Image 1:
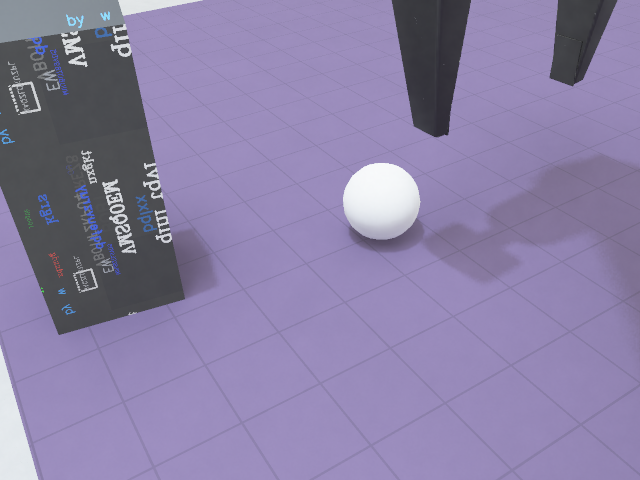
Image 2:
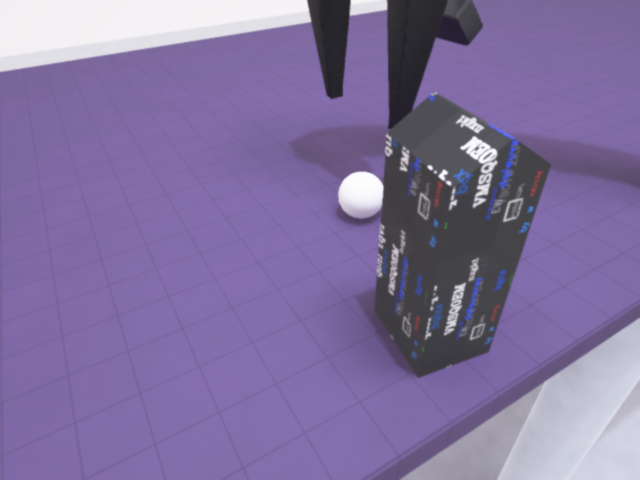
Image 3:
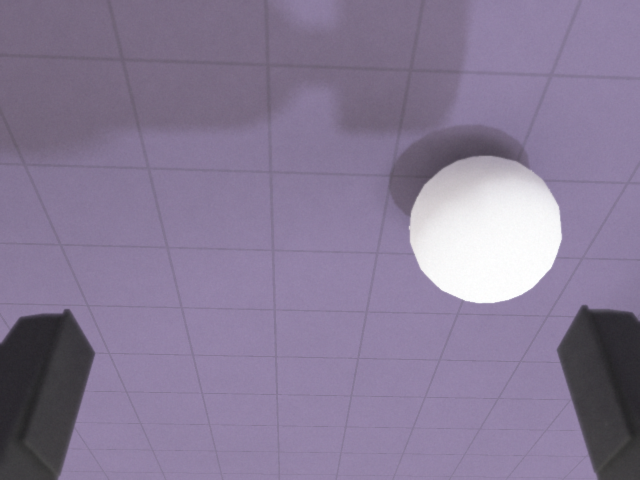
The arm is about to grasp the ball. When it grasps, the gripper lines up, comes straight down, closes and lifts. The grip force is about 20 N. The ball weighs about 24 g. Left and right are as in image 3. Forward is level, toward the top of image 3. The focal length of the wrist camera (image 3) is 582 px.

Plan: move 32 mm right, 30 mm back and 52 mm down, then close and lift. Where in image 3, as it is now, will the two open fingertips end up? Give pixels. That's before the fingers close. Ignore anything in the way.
[280, 231] and [594, 228]

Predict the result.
It's held firmly, and lifts cleanly.

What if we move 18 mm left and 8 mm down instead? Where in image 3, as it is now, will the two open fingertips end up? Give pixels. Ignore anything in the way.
[0, 294] and [461, 290]

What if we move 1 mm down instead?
[85, 326] and [566, 322]

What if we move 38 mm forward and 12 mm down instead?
[26, 122] and [628, 116]
